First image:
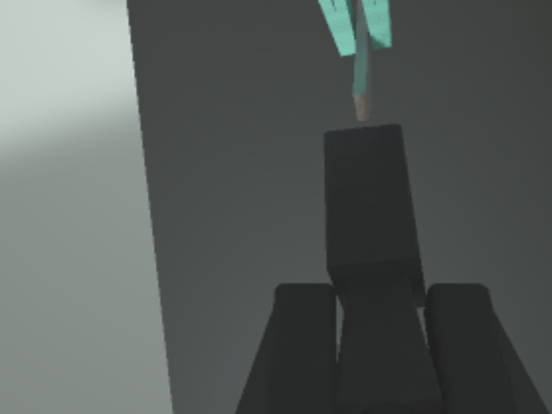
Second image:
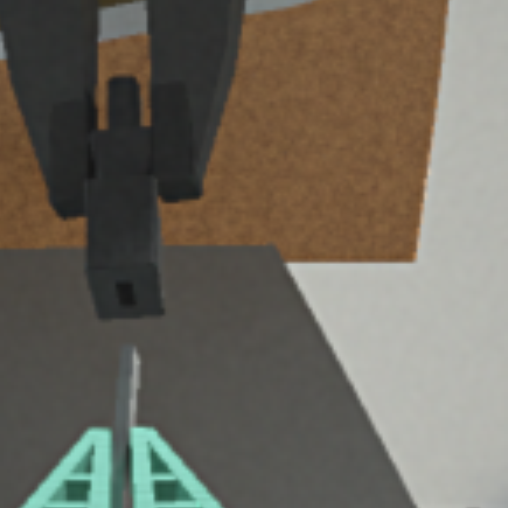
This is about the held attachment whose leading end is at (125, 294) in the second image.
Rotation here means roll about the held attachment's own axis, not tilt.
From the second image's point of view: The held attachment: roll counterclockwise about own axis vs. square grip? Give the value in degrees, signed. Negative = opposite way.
-9.4
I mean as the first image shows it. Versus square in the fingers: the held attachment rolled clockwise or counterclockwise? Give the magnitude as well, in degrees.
Counterclockwise, 9.4 degrees
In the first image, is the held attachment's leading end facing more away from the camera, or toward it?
Away
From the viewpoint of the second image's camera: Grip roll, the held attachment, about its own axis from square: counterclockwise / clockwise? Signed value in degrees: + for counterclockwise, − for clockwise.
-9.4
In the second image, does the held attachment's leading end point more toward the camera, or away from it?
Toward
